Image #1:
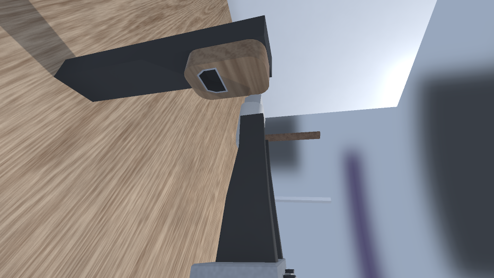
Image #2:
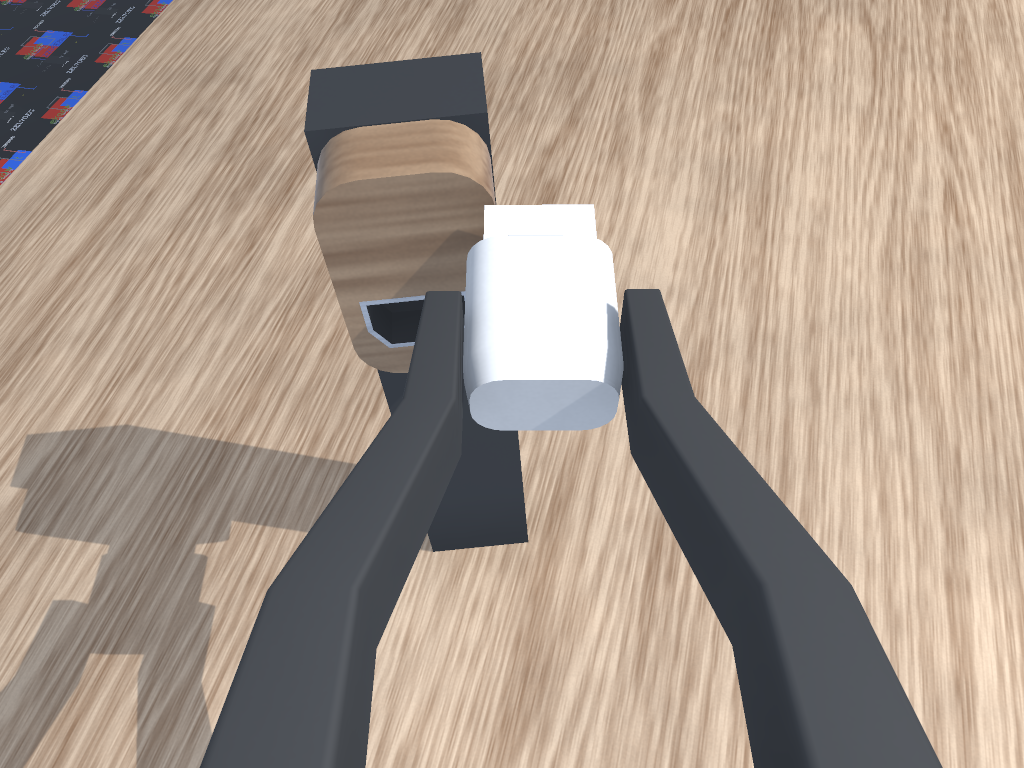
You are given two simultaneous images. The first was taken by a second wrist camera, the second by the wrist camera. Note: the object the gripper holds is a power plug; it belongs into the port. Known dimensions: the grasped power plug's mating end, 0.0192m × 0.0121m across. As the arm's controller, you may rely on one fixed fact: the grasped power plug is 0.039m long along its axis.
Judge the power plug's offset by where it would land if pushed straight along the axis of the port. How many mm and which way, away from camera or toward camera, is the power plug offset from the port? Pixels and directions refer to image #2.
24.6 mm toward the camera.

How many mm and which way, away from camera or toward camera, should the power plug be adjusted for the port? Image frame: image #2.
24.6 mm away from the camera.

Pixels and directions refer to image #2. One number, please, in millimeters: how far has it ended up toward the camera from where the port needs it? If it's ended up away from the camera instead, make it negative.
+24.6 mm

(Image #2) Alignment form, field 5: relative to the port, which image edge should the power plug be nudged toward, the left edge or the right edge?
Left edge

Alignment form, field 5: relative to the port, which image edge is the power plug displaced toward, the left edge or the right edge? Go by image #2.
Right edge

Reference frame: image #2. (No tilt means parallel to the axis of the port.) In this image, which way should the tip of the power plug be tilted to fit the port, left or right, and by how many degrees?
Left, 5 degrees

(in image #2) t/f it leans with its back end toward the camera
false

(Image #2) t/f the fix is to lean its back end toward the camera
true

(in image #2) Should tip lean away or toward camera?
away

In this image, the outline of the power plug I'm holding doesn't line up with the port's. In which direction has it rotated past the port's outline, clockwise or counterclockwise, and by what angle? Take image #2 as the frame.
Clockwise, 3°.

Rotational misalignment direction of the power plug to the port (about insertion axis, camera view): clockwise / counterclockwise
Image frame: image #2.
clockwise
